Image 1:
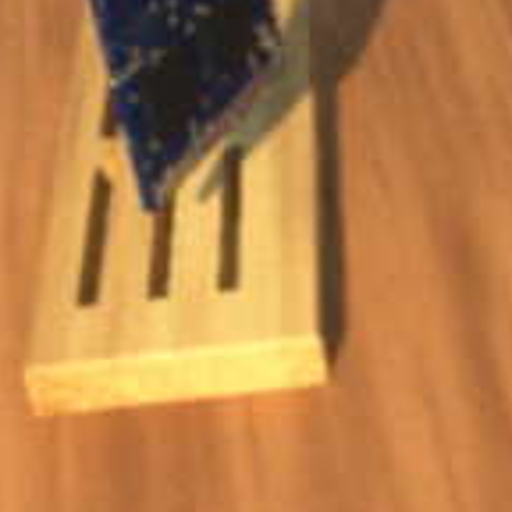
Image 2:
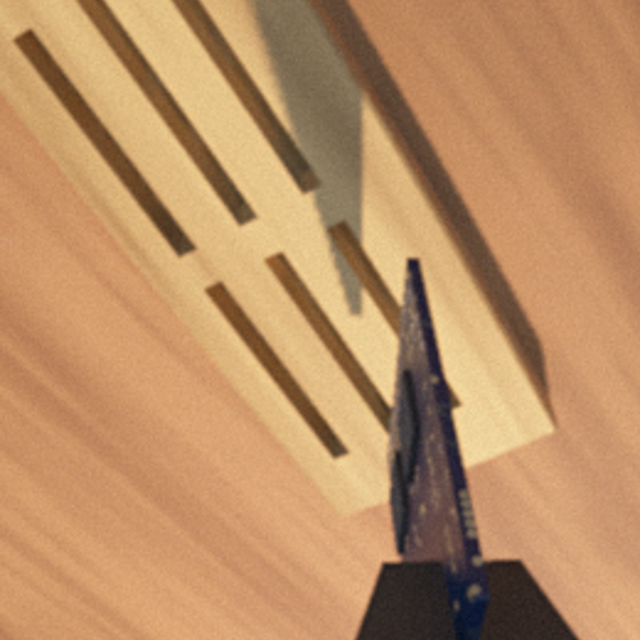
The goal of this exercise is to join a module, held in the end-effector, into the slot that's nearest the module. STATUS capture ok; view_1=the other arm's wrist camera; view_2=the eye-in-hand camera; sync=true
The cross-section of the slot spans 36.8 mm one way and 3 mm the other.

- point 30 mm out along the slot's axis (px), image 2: (420, 475)
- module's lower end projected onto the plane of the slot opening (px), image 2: (394, 313)
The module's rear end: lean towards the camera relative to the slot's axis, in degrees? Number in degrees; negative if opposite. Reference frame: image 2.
-5
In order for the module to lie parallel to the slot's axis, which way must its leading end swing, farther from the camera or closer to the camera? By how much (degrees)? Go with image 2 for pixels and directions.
farther, 5°
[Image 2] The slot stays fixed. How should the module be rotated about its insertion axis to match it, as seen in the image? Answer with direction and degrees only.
counterclockwise 30 degrees
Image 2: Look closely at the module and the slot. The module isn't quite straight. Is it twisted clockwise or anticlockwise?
clockwise
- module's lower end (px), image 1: (218, 138)
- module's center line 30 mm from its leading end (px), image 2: (433, 551)
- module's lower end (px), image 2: (401, 366)
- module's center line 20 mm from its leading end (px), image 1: (191, 16)
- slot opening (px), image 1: (230, 215)
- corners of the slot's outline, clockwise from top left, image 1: (223, 147), (243, 145), (238, 290), (216, 293)
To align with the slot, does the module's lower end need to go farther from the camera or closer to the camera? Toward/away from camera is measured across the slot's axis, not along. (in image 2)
farther
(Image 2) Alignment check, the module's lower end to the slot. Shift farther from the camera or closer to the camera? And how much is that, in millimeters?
farther, 1.7 mm
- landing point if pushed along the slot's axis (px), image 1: (232, 208)
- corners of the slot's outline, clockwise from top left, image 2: (325, 229), (345, 219), (463, 405), (445, 413)
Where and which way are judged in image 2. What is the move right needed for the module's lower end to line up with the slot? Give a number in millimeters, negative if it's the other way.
+0.5
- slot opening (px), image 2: (399, 323)
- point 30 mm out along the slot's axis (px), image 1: (193, 27)
